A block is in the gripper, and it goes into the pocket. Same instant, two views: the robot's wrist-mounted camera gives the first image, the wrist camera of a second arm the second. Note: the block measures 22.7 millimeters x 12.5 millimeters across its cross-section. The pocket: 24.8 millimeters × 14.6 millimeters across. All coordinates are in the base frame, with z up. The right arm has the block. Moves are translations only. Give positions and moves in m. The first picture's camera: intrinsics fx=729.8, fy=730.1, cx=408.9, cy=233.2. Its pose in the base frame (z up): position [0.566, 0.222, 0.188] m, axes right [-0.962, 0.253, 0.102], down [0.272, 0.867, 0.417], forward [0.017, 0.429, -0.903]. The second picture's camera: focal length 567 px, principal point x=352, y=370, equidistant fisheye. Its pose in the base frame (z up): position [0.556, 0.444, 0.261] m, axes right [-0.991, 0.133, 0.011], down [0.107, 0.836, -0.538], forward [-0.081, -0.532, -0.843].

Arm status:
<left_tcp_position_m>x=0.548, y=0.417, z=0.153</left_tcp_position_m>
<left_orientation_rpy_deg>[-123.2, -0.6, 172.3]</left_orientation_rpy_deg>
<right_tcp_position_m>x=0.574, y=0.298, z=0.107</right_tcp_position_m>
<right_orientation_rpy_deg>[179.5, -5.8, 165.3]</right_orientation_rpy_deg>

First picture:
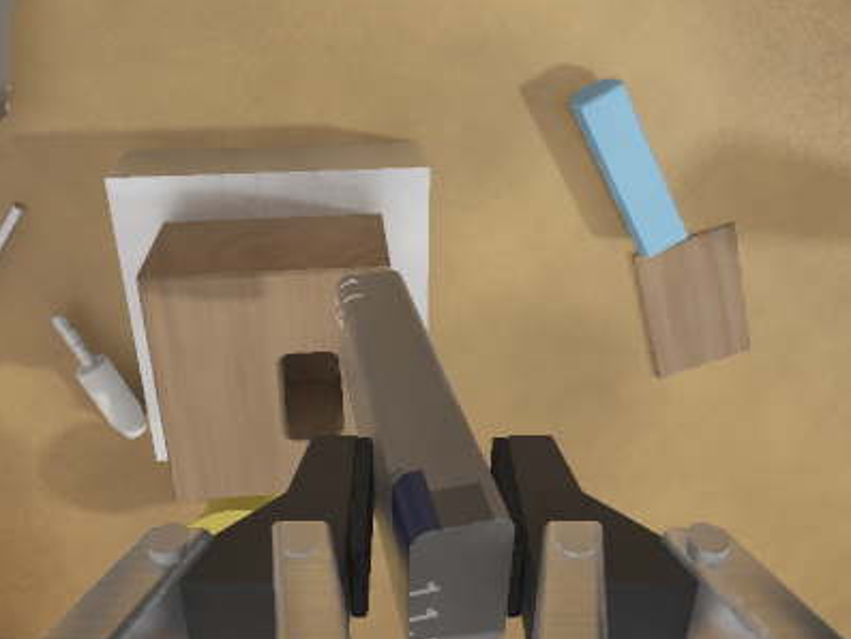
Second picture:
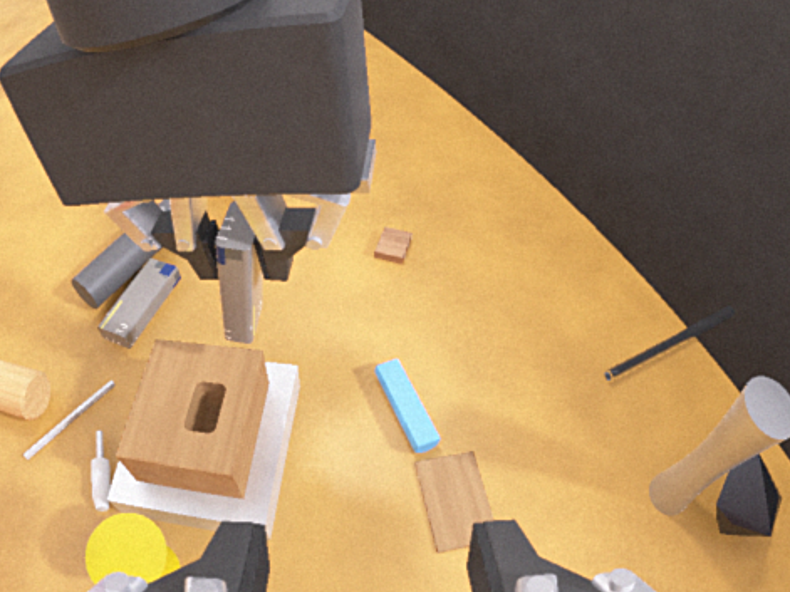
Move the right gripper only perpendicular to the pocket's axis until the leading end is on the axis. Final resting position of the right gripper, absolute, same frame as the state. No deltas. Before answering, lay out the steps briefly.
Now at x=0.574, y=0.298, z=0.107
Move by x=0.021, y=0.028, z=0.000
x: 0.574 + 0.021 = 0.595
y: 0.298 + 0.028 = 0.326
z: 0.107 + 0.000 = 0.107
Answer: x=0.595, y=0.326, z=0.107
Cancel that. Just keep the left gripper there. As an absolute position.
x=0.548, y=0.417, z=0.153
